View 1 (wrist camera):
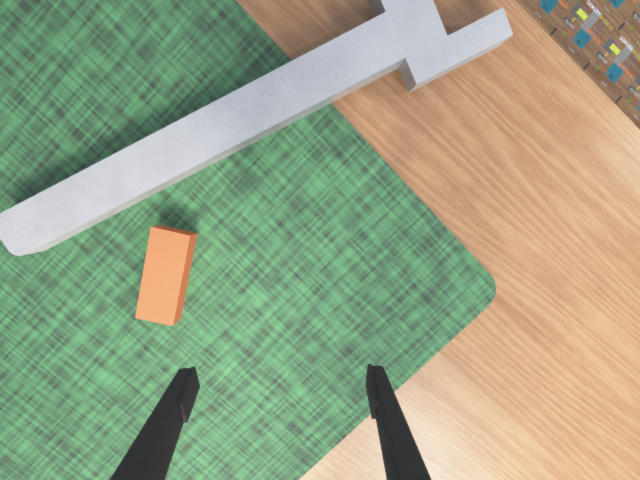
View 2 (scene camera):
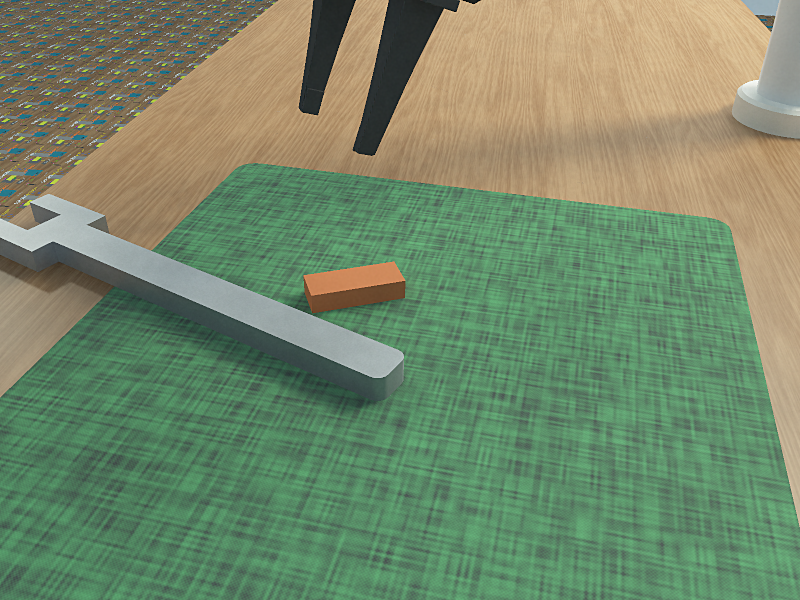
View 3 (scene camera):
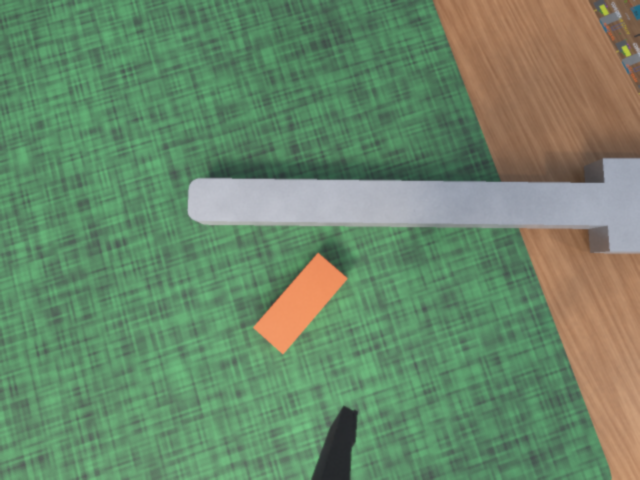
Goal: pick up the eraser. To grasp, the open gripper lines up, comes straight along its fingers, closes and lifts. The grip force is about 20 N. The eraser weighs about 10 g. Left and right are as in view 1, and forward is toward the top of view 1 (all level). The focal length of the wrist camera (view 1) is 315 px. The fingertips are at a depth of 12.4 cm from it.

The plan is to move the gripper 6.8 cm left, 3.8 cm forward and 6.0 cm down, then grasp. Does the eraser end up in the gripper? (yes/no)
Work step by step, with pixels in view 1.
Open fingertips: (108, 253) and (228, 253)
Their height above the table: 0.6 cm
Way in: clear.
The fingers overlap it by 0.8 cm from their tips.
Width at the pads: 2.4 cm
Once gripped, the pads press on it head-on.
Weight: about 10 g
Center of mass: (166, 274)
The pads can hold that.
Answer: yes

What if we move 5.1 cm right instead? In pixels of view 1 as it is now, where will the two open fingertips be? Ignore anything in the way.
(327, 373) and (491, 371)

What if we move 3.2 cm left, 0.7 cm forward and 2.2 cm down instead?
(142, 337) and (288, 335)

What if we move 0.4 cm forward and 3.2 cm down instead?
(220, 331) and (354, 330)

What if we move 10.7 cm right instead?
(467, 370) and (625, 368)
